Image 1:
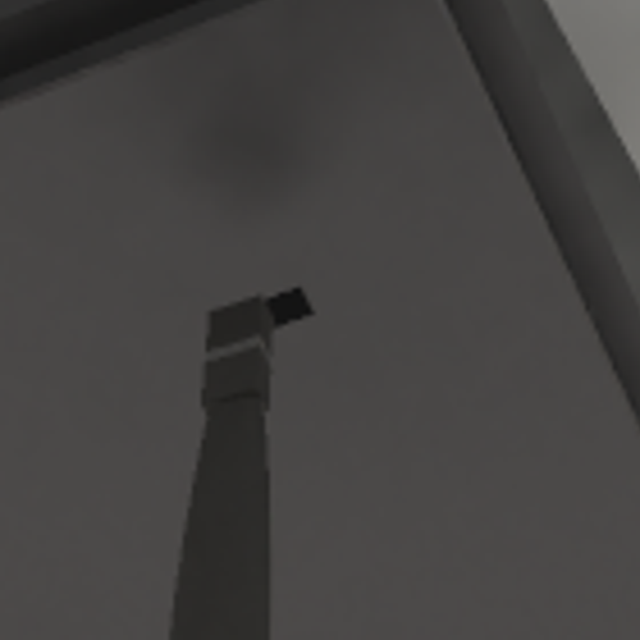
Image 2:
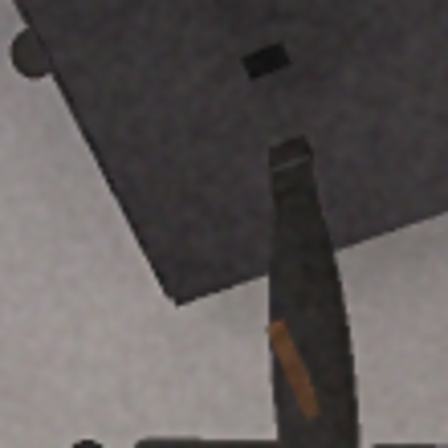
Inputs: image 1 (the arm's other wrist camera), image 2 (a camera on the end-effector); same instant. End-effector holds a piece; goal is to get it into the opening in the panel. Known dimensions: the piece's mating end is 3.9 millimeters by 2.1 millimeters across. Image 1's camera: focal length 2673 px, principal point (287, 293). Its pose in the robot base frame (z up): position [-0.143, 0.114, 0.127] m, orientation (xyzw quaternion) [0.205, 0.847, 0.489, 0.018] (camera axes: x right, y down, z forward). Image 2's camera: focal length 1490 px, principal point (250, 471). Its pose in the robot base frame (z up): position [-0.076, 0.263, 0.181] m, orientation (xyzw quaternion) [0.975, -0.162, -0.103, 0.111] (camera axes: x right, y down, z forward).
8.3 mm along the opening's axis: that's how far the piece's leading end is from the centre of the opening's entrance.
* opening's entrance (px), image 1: (279, 310)
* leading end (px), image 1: (241, 313)
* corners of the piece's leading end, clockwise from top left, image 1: (208, 310), (261, 293), (273, 316), (221, 333)
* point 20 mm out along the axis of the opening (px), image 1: (277, 483)
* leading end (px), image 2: (290, 149)
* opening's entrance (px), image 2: (266, 61)
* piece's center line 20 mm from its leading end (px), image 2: (300, 247)
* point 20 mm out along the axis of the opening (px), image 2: (267, 151)
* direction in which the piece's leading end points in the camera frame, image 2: [-0.02, -0.60, 0.80]
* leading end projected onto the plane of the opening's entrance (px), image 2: (288, 113)
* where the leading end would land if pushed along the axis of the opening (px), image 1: (243, 246)

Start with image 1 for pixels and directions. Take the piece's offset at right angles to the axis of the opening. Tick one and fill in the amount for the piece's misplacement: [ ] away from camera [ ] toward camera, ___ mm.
Toward camera, 5.5 mm

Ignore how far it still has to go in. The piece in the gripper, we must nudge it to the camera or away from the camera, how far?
Away from the camera, 5.5 mm.

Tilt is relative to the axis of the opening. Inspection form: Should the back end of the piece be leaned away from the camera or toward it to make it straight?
The back end should be leaned 2° toward the camera.

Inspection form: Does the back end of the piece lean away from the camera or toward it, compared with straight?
The back end leans 2° away from the camera.

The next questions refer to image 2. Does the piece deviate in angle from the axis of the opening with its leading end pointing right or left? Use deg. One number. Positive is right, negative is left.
-1
